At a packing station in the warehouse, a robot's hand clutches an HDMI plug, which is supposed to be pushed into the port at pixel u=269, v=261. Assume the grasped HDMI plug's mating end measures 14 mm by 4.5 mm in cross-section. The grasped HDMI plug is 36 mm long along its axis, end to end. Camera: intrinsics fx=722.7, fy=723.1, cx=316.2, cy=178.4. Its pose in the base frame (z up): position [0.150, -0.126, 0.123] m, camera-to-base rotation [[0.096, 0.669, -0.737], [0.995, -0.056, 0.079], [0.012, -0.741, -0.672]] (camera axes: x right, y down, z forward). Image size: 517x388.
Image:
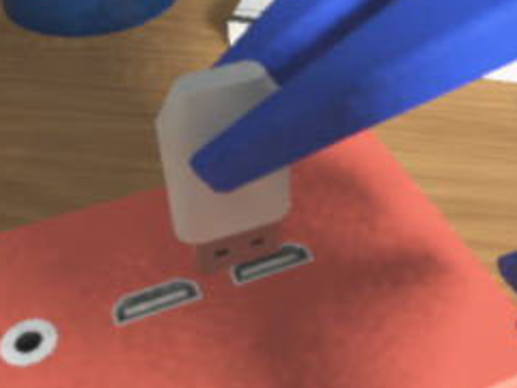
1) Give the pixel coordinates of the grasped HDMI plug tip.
(236, 255)
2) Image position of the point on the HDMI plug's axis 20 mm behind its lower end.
(228, 166)
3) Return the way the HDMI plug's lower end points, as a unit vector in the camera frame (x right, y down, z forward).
[-0.01, 0.74, 0.67]
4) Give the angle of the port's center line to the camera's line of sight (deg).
41.4
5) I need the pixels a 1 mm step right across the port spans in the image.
5.3
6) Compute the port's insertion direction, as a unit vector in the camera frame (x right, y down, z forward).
[-0.01, 0.74, 0.67]
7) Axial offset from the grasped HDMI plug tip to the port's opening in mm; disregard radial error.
10.9 mm
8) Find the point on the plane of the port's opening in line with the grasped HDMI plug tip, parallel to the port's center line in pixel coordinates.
(240, 296)
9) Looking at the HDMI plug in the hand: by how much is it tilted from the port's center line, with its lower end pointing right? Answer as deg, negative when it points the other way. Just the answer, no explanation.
0.0
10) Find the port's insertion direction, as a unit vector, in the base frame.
[0.00, 0.00, -1.00]
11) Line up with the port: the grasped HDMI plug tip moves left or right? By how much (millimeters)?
5.8 mm right
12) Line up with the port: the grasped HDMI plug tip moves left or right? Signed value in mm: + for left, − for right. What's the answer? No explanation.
-5.8
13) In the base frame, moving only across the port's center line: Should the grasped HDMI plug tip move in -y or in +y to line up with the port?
+y
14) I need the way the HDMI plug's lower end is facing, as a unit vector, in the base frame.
[0.00, 0.00, -1.00]
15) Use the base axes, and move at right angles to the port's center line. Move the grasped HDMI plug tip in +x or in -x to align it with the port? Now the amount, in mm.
7.8 mm -x
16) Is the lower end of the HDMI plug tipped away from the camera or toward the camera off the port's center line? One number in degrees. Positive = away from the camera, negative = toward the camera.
0.0
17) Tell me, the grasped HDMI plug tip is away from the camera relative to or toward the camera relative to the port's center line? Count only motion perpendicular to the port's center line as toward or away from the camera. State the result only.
Toward
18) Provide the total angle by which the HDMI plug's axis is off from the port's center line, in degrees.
0.0
